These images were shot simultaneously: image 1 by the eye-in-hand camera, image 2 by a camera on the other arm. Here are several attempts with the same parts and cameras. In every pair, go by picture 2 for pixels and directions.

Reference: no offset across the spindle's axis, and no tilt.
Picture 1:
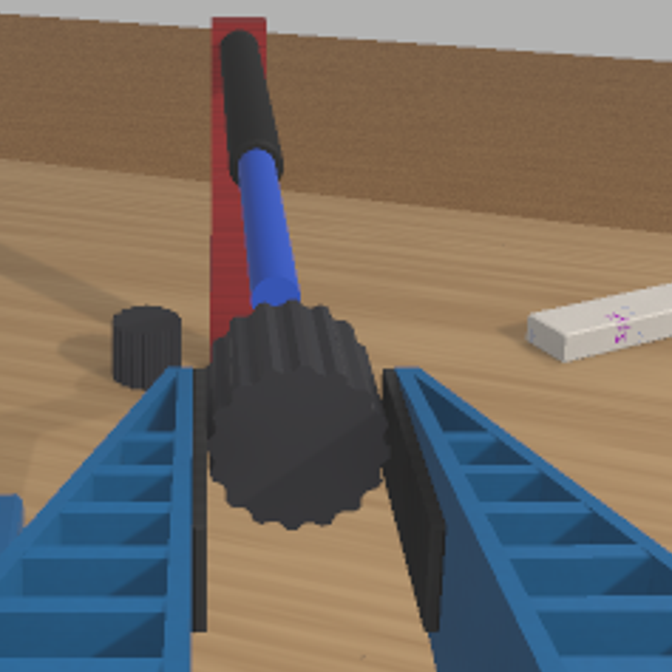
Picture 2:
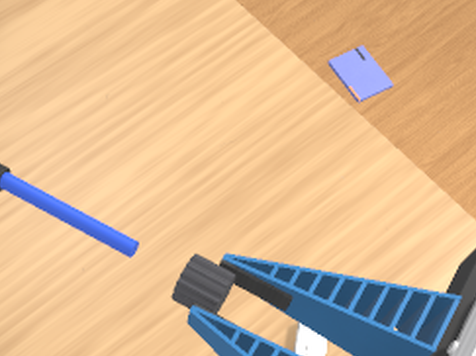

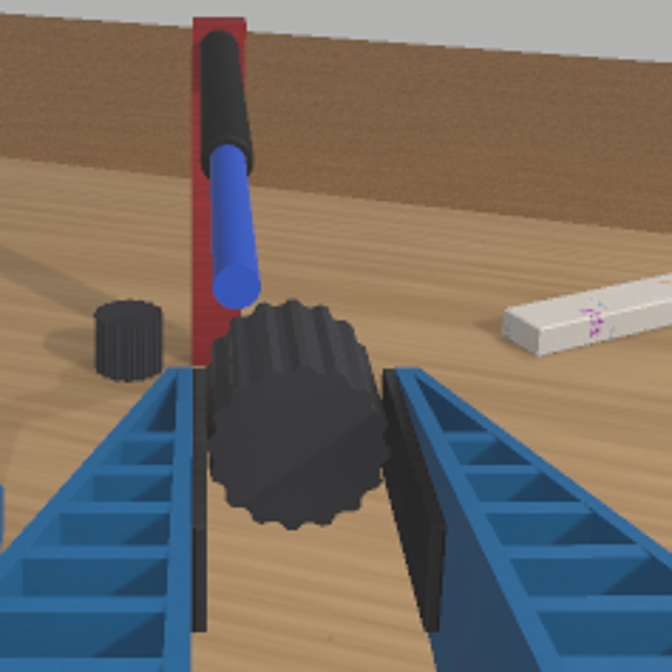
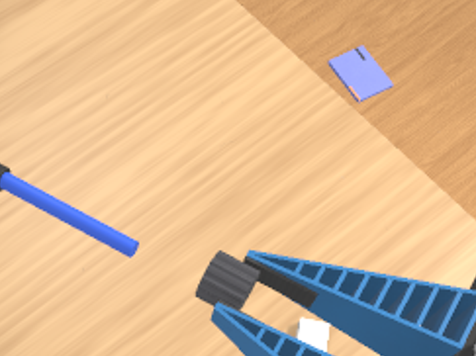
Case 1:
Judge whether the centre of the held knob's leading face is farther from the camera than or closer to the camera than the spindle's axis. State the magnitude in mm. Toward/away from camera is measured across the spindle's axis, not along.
1.1 mm farther
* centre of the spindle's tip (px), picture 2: (134, 249)

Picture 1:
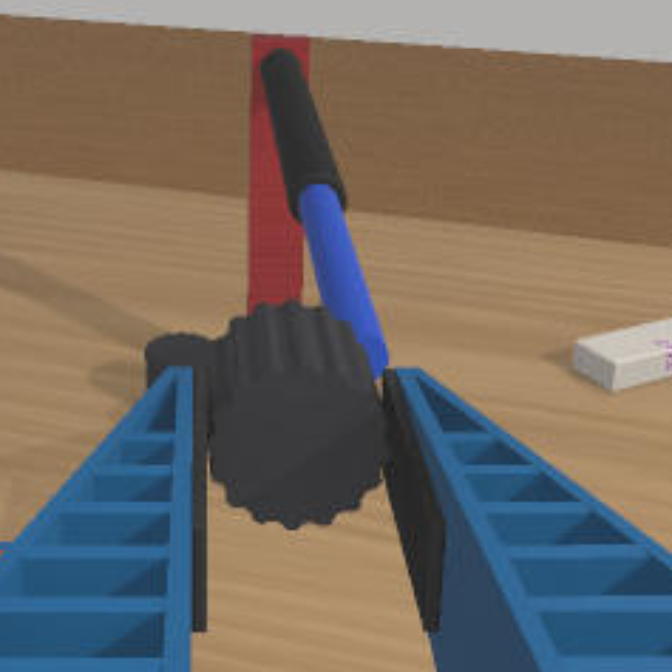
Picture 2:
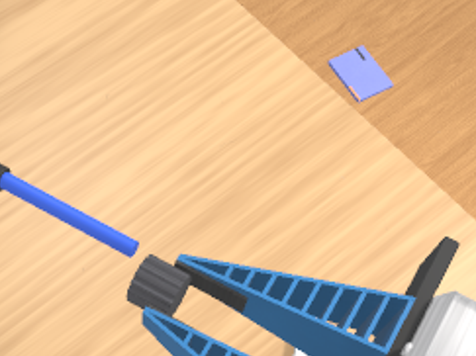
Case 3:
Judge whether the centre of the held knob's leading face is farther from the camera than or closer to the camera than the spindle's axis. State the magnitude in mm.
5.9 mm closer
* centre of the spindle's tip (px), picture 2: (134, 249)

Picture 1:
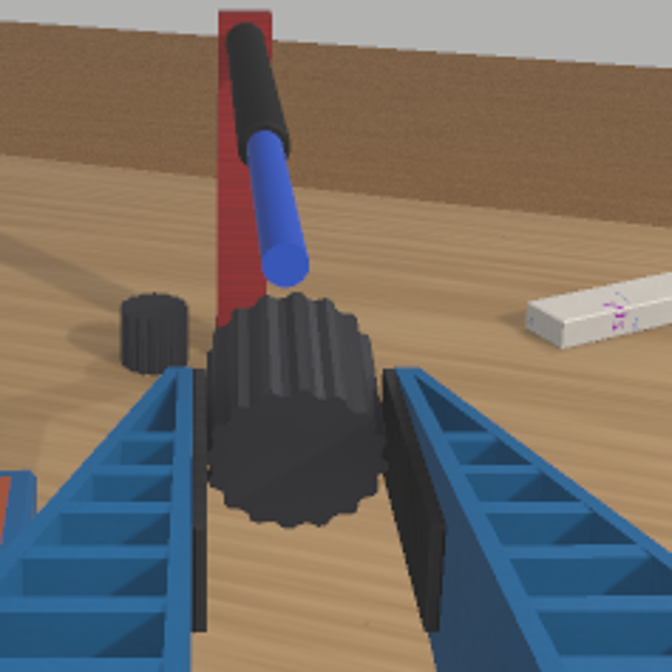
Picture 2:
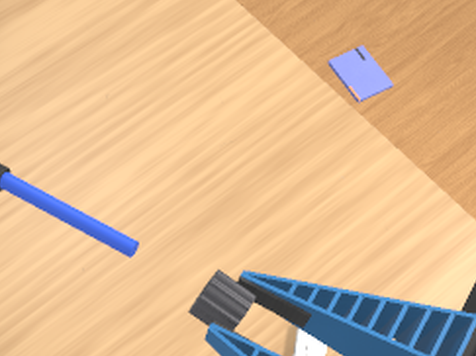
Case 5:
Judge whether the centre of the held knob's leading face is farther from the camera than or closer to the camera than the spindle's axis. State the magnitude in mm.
1.1 mm closer
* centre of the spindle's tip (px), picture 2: (134, 249)

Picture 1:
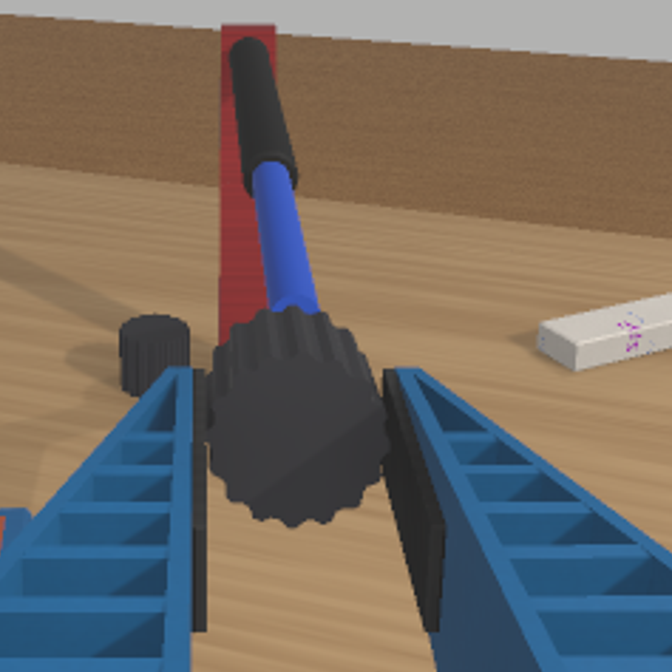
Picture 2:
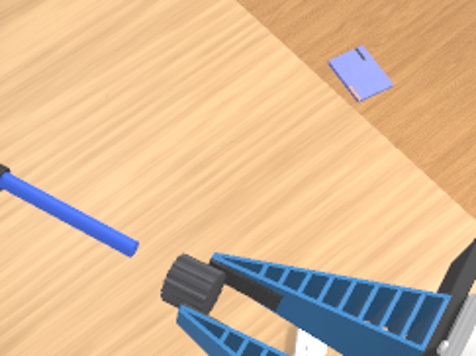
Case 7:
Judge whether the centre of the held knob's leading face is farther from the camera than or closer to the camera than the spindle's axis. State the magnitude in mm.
0.9 mm closer
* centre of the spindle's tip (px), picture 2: (134, 249)
